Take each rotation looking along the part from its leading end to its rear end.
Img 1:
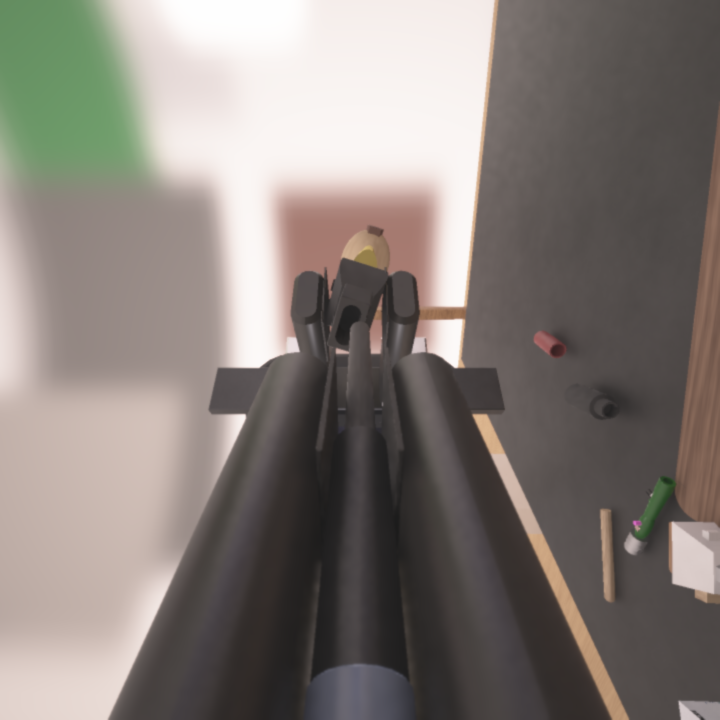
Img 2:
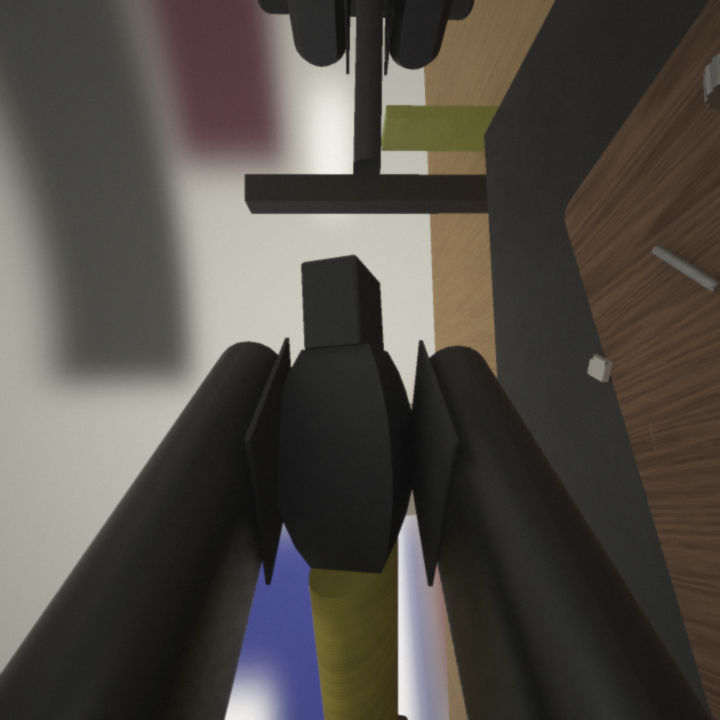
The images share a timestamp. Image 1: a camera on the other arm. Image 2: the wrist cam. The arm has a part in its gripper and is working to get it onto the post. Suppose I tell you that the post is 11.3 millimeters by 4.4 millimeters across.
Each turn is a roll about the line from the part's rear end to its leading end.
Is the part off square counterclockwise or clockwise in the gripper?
clockwise
